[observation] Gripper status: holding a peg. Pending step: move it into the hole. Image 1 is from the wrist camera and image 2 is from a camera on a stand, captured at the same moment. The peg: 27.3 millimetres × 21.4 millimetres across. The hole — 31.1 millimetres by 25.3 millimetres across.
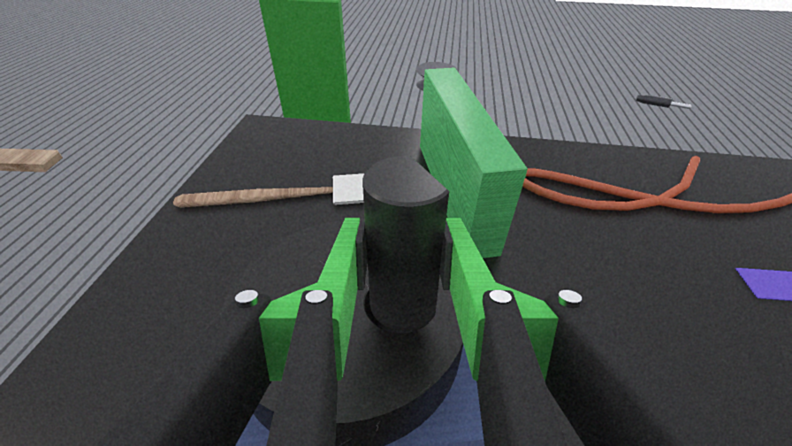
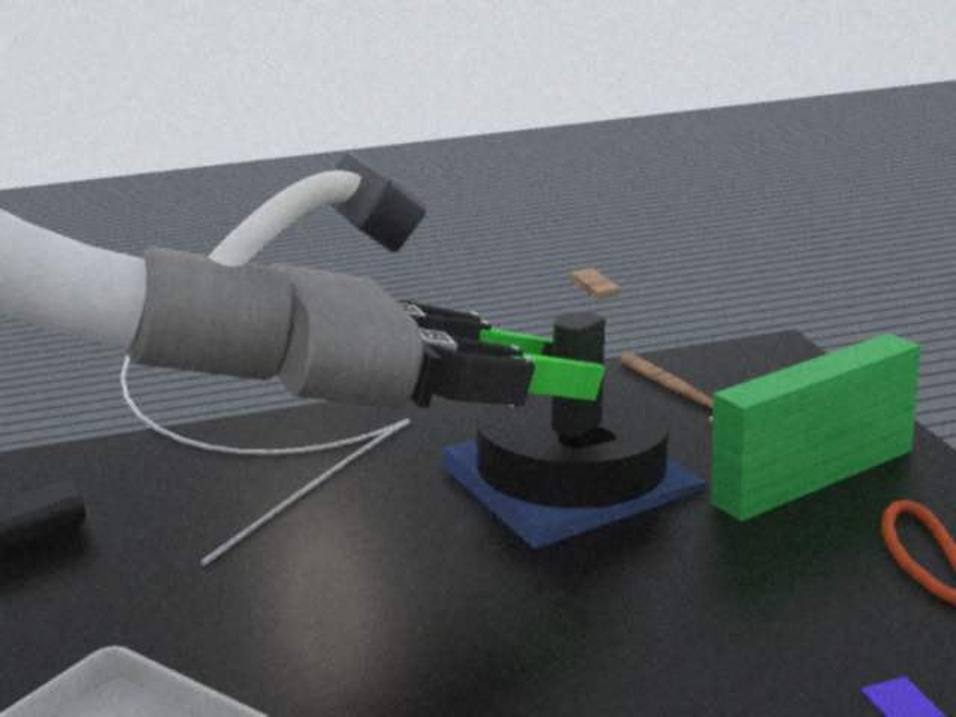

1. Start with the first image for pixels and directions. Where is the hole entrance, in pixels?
(400, 301)
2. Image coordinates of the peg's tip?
(404, 302)
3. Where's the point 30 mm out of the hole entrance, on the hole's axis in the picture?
(401, 250)
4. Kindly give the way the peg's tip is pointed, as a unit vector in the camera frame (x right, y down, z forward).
[0.00, 0.77, 0.63]
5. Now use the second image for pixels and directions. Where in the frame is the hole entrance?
(587, 437)
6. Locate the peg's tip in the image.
(577, 427)
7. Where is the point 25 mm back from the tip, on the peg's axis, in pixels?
(578, 383)
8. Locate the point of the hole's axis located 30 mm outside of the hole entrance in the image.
(588, 385)
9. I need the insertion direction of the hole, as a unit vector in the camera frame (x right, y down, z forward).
[0.00, 0.93, 0.37]
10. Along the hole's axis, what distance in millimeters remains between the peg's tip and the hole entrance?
7.3 mm
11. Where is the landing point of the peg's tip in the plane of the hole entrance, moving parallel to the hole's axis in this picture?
(576, 440)
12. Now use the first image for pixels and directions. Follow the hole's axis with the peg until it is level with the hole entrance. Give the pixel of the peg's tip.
(403, 314)
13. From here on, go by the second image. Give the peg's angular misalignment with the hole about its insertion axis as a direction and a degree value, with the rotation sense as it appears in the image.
anticlockwise 21 deg
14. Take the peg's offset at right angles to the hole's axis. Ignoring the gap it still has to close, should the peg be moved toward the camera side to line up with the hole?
No
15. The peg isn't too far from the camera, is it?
No, it isn't.
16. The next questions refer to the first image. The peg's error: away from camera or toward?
Toward the camera.
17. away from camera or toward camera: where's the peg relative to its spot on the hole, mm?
toward camera, 6.6 mm
